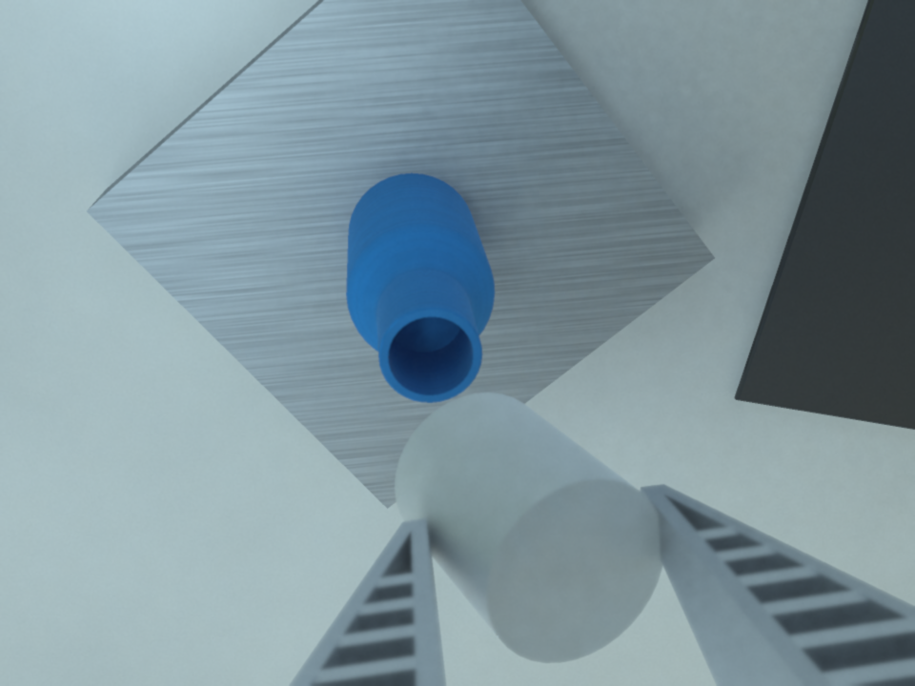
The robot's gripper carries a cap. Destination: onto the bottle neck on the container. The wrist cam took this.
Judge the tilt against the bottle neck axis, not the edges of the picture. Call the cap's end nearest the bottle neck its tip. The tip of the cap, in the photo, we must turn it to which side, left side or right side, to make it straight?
right
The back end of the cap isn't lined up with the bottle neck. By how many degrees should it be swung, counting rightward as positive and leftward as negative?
-19°
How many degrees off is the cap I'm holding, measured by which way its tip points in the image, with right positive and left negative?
-19°
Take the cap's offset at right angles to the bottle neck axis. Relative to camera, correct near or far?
Near
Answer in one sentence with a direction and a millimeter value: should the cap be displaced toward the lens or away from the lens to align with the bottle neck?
It should be displaced 2 mm toward the lens.
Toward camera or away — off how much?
2 mm away from the camera.
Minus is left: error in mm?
3 mm
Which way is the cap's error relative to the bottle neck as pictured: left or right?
Right
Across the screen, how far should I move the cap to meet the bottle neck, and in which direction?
3 mm to the left
